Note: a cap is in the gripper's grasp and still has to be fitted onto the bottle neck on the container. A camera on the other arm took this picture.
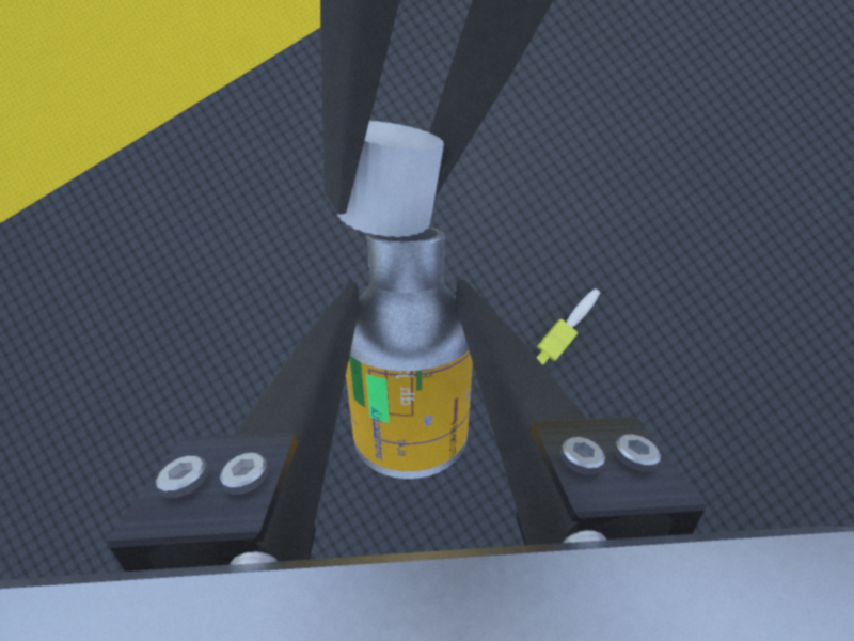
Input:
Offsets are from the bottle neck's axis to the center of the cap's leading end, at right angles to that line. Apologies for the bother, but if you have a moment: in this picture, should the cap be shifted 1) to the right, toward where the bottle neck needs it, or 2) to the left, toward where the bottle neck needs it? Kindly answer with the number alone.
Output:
1

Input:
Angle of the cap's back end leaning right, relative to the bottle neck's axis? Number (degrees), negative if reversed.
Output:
8

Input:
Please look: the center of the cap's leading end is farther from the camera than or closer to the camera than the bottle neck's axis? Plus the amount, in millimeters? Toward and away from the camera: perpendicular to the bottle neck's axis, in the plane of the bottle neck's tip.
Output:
Farther, 10 mm

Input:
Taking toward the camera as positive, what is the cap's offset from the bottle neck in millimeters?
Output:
-10 mm

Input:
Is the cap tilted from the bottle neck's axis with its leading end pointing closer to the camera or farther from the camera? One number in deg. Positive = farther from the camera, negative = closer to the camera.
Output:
11

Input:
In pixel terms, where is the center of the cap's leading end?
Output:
(384, 215)

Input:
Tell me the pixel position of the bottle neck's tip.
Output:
(406, 233)

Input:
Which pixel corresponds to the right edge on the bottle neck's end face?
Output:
(443, 232)

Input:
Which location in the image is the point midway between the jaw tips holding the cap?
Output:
(381, 199)

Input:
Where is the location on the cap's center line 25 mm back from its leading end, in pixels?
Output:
(391, 143)

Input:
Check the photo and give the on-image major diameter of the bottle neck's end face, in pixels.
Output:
75 px

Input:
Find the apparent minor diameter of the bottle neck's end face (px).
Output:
18 px

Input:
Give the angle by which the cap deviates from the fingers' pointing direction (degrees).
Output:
19 degrees

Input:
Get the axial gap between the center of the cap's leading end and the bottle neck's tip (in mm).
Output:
4 mm

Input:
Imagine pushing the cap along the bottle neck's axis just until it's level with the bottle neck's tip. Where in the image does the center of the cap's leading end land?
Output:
(385, 227)
